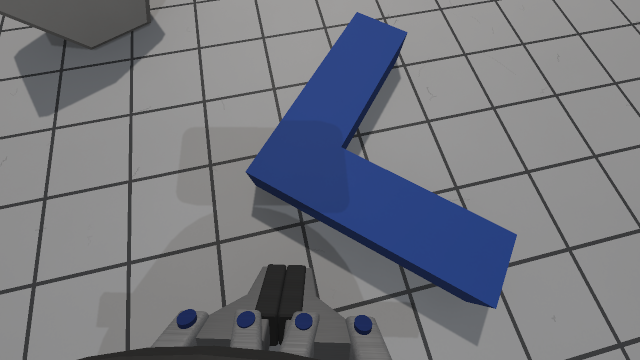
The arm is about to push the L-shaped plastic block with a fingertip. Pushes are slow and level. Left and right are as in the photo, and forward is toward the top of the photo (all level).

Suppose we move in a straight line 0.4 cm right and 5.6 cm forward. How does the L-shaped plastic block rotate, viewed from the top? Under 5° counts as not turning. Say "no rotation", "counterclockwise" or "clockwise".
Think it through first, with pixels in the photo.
The push goes from (287, 278) to (301, 135).
In the photo, it goes mostly up.
The center of mass is at (360, 151). Projected to the push's height, it's at (361, 147).
The push's line passes left of the center of mass.
Pushing up, left of the center of mass, turns it clockwise.
Answer: clockwise
